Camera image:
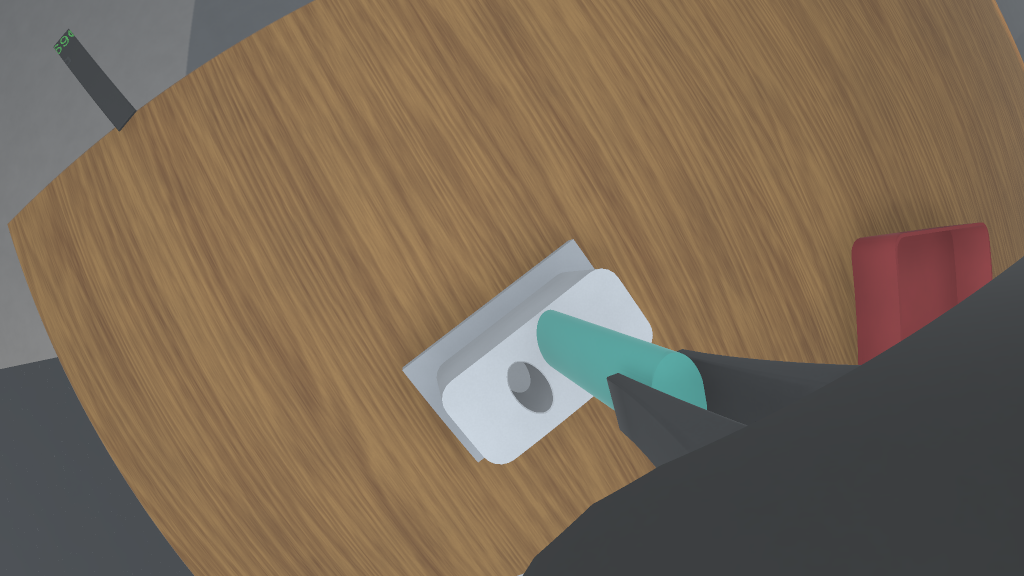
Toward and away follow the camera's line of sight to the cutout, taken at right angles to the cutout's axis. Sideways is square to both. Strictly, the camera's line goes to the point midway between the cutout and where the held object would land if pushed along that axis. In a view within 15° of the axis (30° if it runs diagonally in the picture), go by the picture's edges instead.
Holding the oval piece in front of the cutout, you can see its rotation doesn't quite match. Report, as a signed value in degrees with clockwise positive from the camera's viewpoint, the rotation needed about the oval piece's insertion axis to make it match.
-21 degrees
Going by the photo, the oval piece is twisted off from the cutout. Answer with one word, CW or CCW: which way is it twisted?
CW
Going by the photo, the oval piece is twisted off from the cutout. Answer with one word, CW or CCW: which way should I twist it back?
CCW
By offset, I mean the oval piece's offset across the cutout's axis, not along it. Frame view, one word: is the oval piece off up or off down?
up
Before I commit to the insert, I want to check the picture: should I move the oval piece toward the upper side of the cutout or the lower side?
Move it toward the lower side in the picture.
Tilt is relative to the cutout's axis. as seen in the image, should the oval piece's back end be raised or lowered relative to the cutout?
it should be raised.
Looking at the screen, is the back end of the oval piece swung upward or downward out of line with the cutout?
downward
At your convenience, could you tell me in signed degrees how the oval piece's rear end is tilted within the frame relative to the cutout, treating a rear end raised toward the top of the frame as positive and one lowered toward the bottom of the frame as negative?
-2°
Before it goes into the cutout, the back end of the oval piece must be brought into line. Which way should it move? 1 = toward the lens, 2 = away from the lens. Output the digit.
1
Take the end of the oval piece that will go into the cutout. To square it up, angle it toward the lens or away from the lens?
Away from the lens
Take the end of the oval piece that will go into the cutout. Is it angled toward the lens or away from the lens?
Toward the lens
